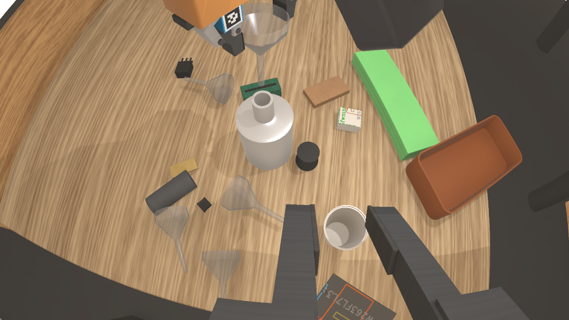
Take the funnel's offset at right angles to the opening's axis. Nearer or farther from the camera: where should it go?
nearer
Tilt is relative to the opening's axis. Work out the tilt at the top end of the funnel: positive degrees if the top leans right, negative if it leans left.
+3°
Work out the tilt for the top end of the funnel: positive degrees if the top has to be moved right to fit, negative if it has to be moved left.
-3°
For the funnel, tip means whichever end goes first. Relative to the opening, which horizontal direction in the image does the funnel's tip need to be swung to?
Right
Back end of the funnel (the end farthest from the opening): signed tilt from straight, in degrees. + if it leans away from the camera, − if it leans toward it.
2°
